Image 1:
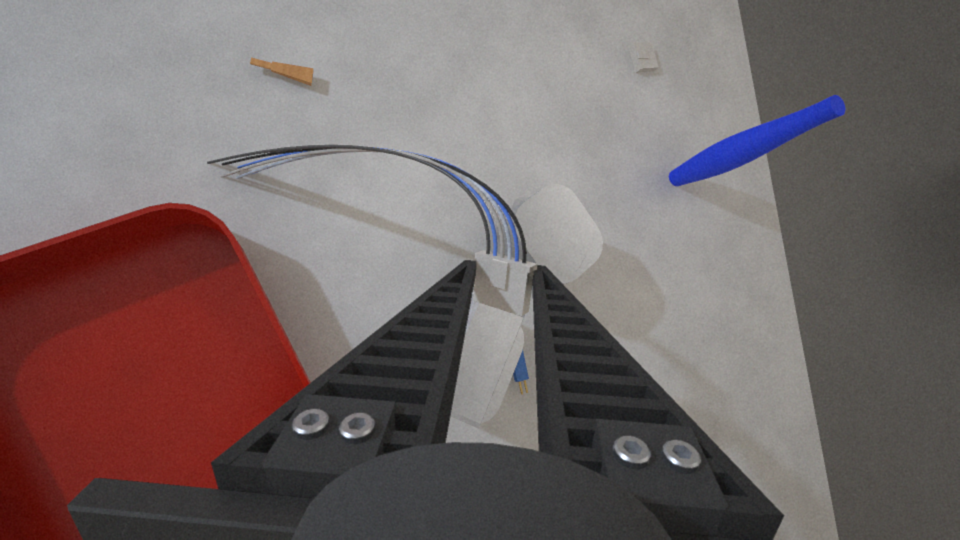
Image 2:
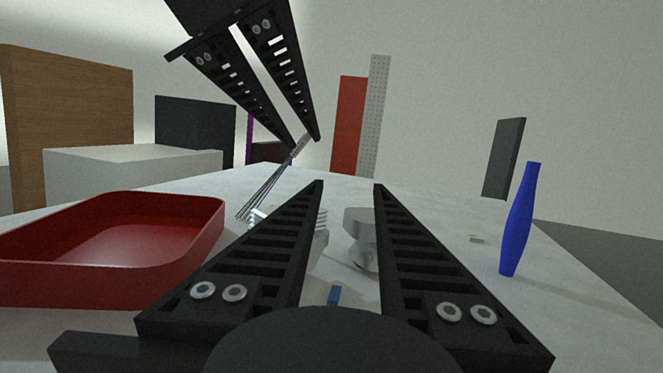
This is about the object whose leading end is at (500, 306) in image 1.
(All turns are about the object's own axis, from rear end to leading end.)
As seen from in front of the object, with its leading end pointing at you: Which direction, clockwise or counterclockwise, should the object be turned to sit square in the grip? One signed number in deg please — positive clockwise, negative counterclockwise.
28
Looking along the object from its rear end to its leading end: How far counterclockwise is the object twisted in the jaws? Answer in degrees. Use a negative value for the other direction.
-28
